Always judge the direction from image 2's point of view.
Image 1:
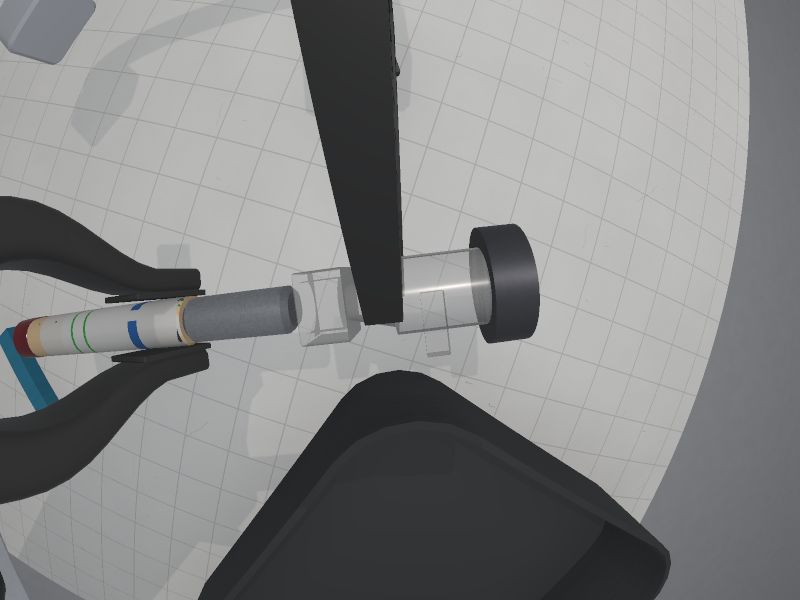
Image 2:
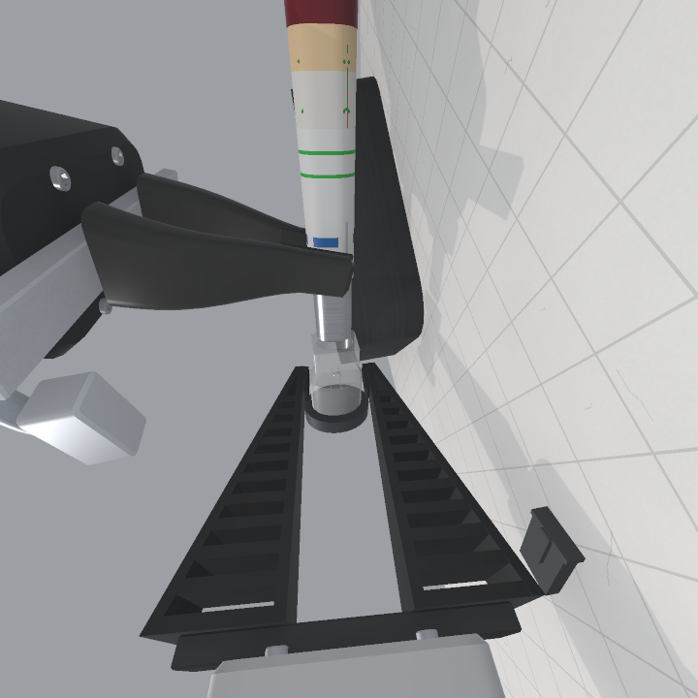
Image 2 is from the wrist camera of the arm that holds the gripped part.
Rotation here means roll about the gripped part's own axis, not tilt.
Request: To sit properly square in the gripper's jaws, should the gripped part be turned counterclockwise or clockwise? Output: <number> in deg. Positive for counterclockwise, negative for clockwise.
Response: -5
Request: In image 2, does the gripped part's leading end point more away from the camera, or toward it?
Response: toward
